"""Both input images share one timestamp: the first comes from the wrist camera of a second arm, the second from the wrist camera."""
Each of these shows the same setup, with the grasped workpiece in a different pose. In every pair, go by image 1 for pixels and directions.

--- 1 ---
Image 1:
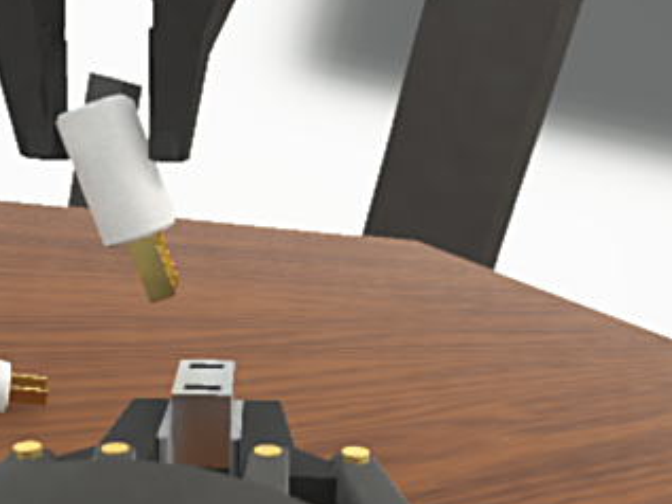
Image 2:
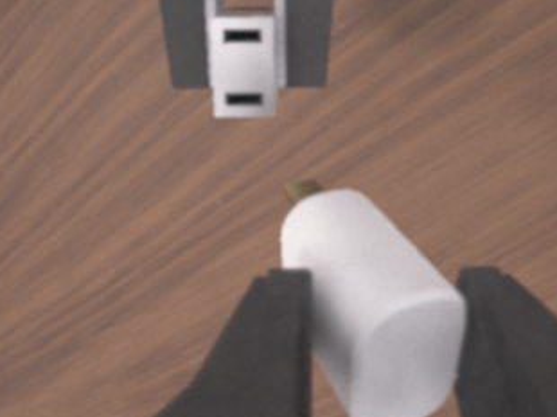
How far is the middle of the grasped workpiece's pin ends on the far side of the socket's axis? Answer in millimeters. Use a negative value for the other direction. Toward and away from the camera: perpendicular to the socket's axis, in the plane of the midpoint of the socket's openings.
27
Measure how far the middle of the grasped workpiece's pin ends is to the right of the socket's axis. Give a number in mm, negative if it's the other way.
-8
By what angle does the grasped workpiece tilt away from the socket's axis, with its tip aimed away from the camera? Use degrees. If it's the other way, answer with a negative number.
-6
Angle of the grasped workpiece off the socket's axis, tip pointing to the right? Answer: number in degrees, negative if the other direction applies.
20
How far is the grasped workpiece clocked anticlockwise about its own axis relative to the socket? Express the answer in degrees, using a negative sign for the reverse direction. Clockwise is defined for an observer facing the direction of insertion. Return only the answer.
2
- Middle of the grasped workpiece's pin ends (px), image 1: (166, 293)

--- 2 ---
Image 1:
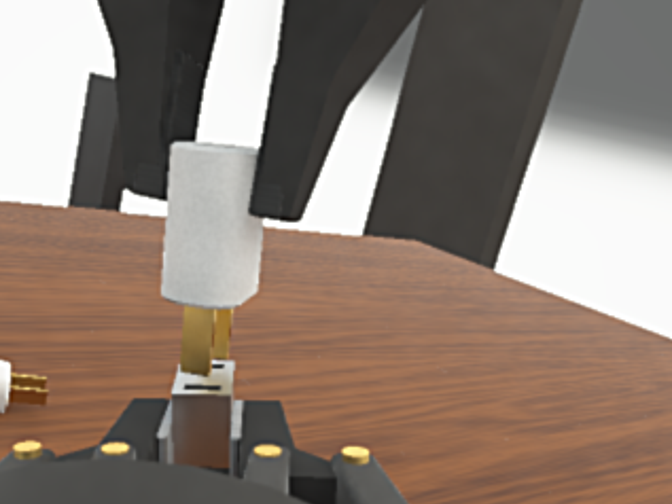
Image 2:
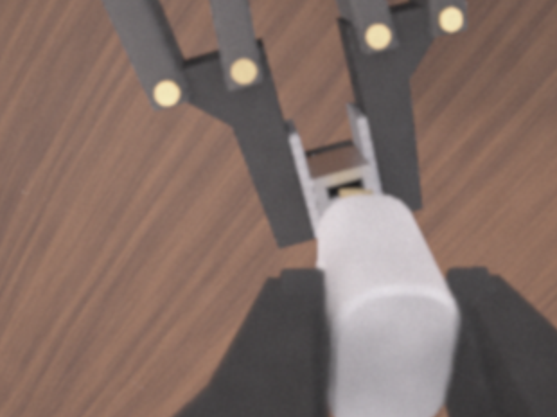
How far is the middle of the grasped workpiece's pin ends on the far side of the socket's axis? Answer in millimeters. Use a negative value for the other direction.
0
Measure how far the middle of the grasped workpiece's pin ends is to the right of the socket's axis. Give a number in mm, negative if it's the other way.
0
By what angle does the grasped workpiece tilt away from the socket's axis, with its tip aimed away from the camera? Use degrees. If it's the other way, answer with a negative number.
-2
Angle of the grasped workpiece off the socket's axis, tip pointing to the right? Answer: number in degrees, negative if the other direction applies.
-5
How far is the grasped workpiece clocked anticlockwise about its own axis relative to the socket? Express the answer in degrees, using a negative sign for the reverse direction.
-14
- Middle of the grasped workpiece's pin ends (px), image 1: (204, 365)

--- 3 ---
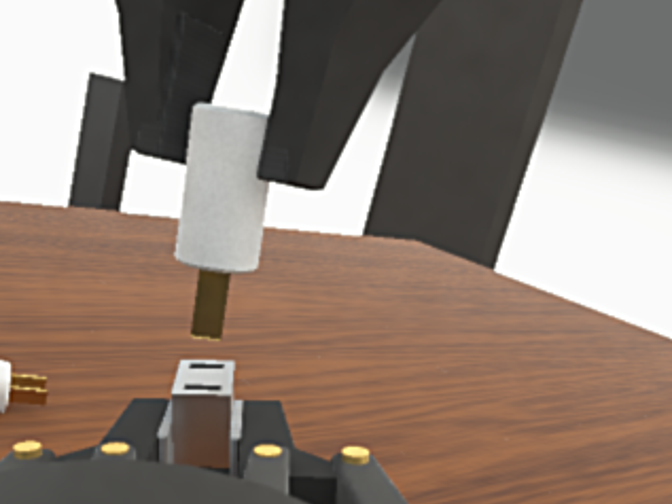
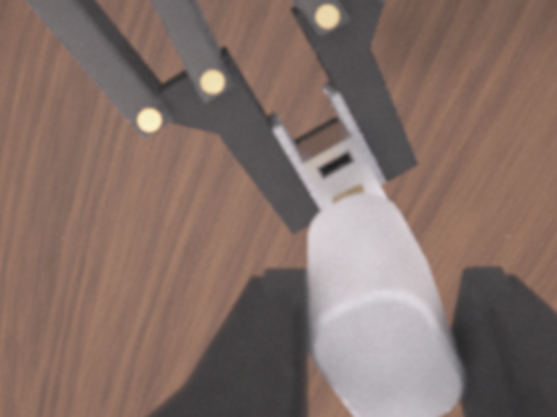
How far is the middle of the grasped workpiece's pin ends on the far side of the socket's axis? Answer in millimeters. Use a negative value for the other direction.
3
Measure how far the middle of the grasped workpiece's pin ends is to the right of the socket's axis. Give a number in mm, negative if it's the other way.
1
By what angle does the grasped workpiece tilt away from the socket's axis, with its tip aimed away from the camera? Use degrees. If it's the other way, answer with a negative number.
-1
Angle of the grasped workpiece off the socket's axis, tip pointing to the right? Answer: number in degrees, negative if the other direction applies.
-8
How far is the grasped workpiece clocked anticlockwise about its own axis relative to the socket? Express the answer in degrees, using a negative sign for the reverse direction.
1
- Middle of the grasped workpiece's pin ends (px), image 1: (207, 329)
